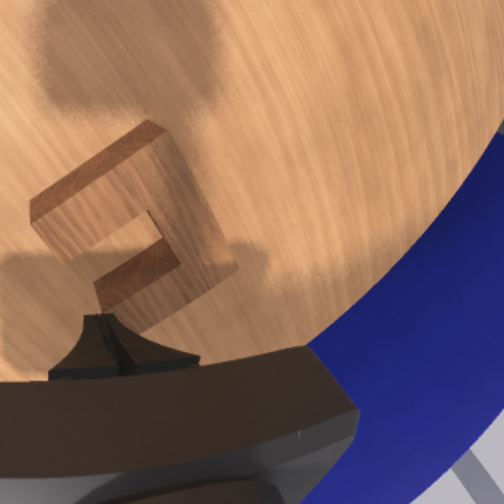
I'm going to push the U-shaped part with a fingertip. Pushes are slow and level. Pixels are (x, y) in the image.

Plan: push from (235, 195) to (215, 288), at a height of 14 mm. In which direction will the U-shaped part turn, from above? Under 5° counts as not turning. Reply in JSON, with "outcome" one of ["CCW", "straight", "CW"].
{"outcome": "CW"}
